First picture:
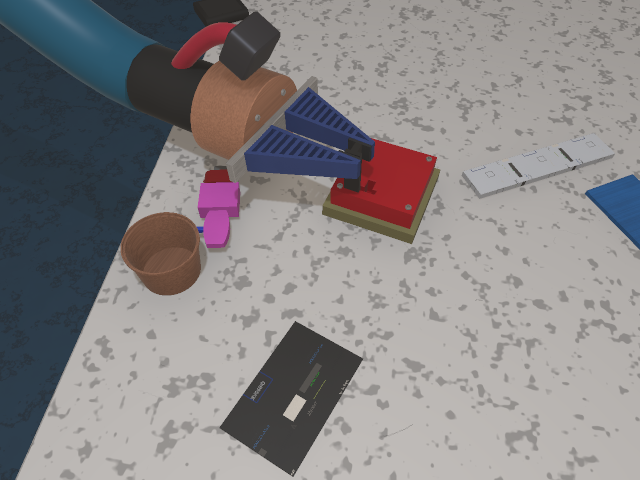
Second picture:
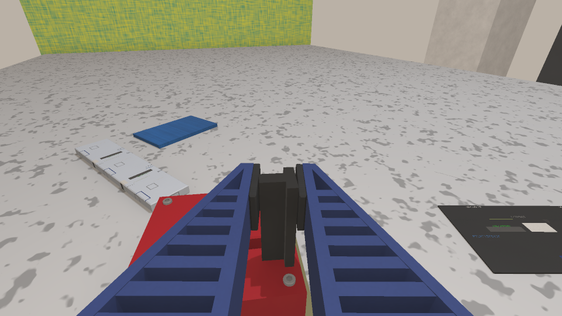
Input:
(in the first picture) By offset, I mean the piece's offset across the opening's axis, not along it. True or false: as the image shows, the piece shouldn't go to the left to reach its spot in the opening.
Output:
True
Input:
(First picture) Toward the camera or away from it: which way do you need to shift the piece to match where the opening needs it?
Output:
Away
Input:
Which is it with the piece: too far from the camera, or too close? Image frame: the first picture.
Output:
Too close to the camera, 3.1 mm.
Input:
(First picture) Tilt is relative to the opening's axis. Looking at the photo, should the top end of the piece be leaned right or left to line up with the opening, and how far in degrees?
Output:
Right, 2.3°
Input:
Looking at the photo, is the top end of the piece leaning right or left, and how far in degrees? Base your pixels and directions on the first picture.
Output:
Left, 2.3°
